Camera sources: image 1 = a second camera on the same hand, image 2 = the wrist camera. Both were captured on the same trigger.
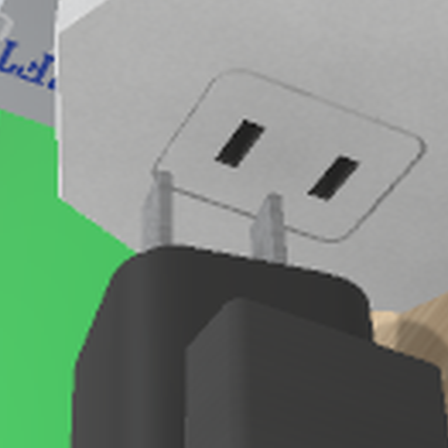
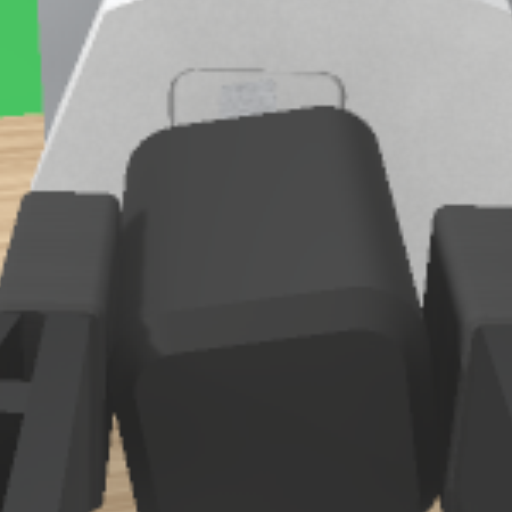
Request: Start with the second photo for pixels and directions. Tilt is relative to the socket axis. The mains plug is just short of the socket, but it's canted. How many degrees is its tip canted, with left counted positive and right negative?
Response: +3°
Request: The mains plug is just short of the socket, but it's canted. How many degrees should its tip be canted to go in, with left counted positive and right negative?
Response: -3°
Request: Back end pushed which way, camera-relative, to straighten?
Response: Toward the camera.
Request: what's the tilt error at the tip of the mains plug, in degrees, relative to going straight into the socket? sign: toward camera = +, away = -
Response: +2°
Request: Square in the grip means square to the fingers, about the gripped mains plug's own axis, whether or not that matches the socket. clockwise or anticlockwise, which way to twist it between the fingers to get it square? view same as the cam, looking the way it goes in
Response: clockwise
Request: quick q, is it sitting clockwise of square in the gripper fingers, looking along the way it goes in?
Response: no
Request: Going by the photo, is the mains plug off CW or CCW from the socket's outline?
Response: It's off 8° CCW.
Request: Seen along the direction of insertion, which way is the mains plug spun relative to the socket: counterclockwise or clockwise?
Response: It's spun counterclockwise.
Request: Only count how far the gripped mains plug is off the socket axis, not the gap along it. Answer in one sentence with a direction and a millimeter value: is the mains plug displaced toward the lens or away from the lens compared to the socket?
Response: It is displaced 9.7 mm toward the lens.
